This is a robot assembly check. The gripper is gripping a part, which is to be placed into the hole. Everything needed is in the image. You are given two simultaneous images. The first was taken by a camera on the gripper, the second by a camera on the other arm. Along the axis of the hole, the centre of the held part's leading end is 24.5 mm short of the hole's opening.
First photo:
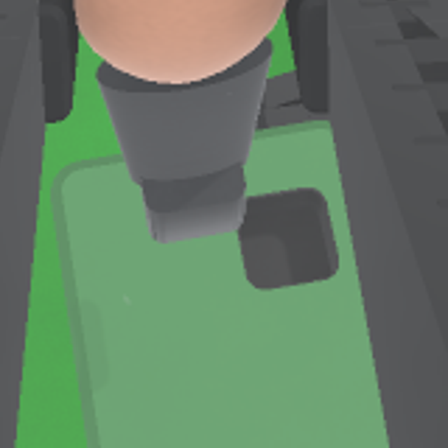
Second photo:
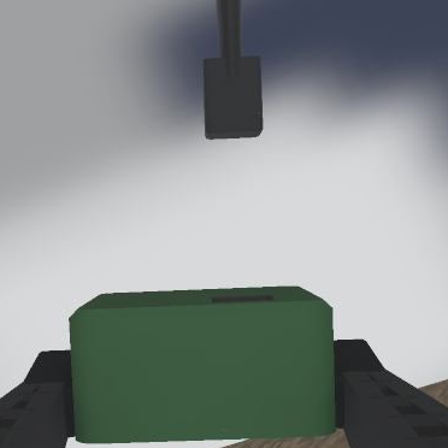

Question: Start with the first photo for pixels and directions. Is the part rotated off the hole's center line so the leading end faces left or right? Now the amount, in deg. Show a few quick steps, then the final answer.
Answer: Leading end at x=190, y=191
30 mm back along its center line: x=185, y=87
If it were straight, that would be at x=185, y=87
The difference has a component of 0.0 px right
At about 13.16 px/mm, that's 0.0 / 13.16 = 0.0 mm
Its tail end leans asin(0.0 / 30) = 0° that way
=> 0 deg
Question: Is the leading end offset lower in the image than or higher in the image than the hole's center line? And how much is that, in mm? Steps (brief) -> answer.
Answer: Leading end at x=190, y=191, hole at x=286, y=237
Gap along the axis ≈ 24.5 mm
Pushed straight in, it lands at x=192, y=254
Its miss has a component of 15.1 px down in the image
Scale that way ≈ 9.82 px/mm
Offset = 15.1 / 9.82 = 1.5 mm
=> lower, 1.5 mm
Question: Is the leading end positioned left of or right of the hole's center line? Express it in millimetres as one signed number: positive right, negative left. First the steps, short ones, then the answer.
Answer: Leading end at x=190, y=191, hole at x=286, y=237
Gap along the axis ≈ 24.5 mm
Pushed straight in, it lands at x=192, y=254
Its miss has a component of 94.2 px left
Scale that way ≈ 9.81 px/mm
Offset = 94.2 / 9.81 = 9.6 mm
=> -9.6
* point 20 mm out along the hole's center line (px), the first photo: x=293, y=185
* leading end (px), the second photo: x=233, y=135
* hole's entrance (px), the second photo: x=242, y=298
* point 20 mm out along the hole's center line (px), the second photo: x=238, y=159
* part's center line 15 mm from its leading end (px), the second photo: x=229, y=36
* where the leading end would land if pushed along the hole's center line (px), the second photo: x=239, y=293
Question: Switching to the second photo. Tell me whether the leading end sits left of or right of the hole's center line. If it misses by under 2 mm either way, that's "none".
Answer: none
